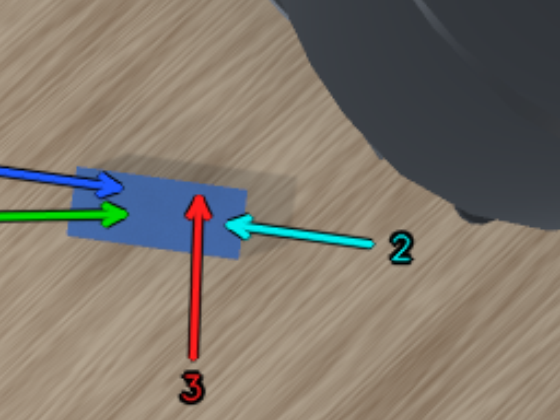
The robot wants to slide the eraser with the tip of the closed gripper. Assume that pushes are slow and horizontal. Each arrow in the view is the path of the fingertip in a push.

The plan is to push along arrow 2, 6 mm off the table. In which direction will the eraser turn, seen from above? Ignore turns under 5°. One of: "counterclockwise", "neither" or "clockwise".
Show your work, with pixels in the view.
The push goes from (370, 244) to (230, 224).
In the view, it goes mostly left.
The center of mass is at (157, 213).
The push's line passes through the center of mass.
Pushing left, through the center of mass, slides it with almost no turn.
Answer: neither
